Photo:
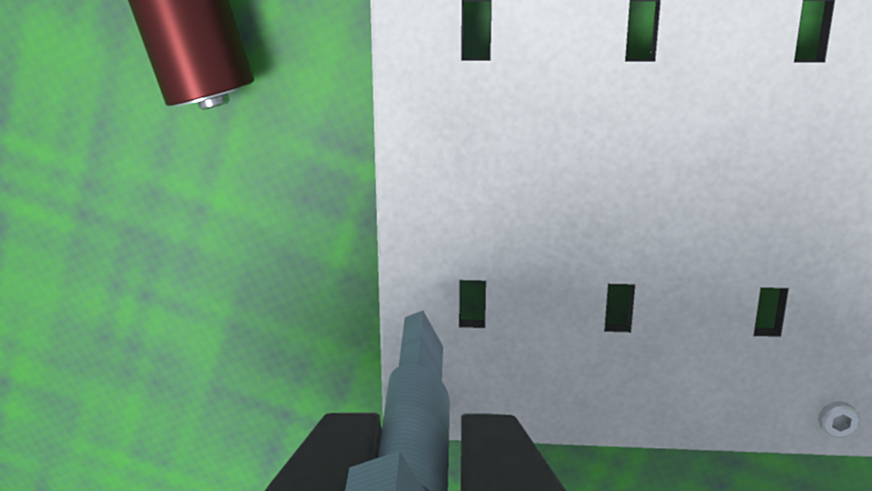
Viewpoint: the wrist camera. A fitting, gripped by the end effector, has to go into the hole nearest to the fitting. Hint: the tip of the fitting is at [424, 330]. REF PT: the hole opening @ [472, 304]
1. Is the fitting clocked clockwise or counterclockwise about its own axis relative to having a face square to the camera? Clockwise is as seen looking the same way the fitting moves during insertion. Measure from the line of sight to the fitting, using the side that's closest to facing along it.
Counterclockwise
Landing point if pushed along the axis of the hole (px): [429, 303]
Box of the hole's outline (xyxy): [459, 280, 485, 327]

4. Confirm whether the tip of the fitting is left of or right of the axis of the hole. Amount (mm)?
5 mm left

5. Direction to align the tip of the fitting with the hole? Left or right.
Right

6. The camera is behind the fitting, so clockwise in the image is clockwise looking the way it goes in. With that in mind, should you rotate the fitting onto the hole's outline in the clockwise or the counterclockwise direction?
Rotate it in the clockwise direction.

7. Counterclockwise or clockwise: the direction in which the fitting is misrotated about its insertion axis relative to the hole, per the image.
counterclockwise
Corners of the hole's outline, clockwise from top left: [460, 280], [485, 281], [484, 327], [459, 326]

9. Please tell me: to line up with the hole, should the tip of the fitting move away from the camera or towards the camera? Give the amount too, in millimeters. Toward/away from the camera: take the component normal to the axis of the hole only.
1 mm towards
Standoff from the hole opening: 7 mm

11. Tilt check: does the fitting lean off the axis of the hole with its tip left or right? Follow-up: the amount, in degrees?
3.4 deg left

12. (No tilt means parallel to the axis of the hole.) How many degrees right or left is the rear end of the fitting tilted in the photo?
3.4° right.

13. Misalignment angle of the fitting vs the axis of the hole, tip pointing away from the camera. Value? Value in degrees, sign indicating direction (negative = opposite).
-8.2

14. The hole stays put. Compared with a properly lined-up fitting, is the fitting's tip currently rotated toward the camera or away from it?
The tip is rotated 8.2° toward the camera.
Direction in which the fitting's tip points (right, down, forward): [0.03, -0.47, 0.88]
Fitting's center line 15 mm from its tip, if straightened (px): [409, 403]
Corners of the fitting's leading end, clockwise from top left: [404, 315], [423, 308], [443, 345], [425, 351]
